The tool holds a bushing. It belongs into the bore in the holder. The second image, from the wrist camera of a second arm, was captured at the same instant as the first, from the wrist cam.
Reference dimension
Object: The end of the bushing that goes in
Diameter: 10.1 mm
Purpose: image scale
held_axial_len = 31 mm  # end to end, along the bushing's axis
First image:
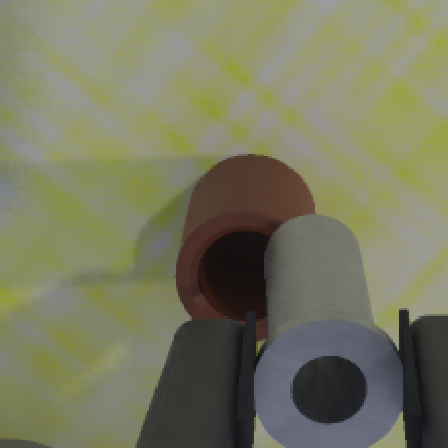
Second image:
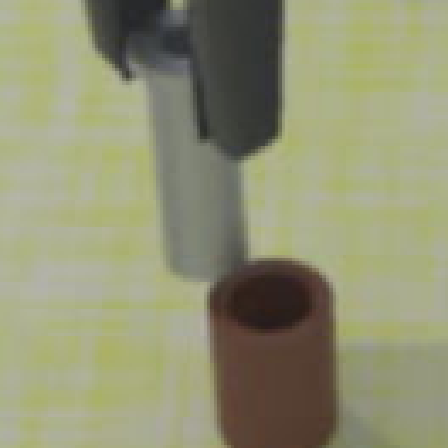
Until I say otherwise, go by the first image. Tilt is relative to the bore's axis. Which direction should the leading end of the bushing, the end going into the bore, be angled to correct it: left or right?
right
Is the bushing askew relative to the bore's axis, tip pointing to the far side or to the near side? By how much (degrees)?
Near side, 1 degree
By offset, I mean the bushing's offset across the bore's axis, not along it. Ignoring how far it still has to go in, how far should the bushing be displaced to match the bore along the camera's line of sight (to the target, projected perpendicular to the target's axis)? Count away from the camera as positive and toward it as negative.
+4 mm
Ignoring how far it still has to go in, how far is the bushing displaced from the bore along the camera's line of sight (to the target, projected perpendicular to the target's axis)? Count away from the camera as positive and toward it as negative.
-4 mm
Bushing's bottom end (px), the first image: [312, 259]
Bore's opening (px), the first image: [245, 279]
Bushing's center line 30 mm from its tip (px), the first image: [328, 386]
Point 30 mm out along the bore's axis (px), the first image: [233, 397]
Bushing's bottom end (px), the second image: [206, 255]
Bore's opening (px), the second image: [270, 297]
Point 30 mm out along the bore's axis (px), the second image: [257, 100]
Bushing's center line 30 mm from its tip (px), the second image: [188, 45]
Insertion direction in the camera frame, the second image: [-0.05, 0.72, 0.69]
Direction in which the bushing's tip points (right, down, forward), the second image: [-0.04, 0.76, 0.65]
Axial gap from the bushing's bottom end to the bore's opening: 4 mm
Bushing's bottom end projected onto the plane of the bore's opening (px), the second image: [208, 279]
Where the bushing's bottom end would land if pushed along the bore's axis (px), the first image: [312, 246]
